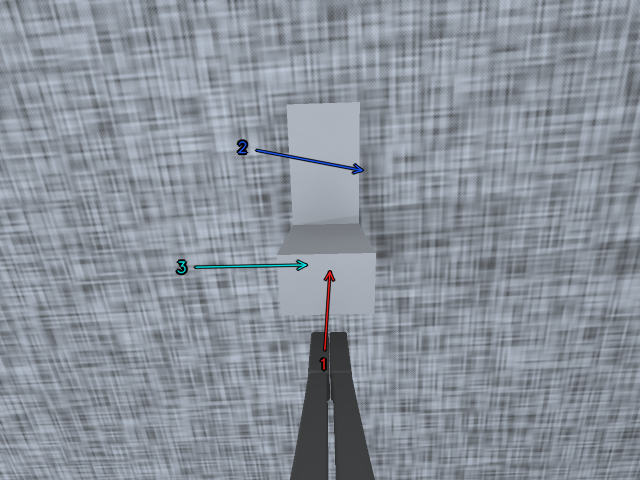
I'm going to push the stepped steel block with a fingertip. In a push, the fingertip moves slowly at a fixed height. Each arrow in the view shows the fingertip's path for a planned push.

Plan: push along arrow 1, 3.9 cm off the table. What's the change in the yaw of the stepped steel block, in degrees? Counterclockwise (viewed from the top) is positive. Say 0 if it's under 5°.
0
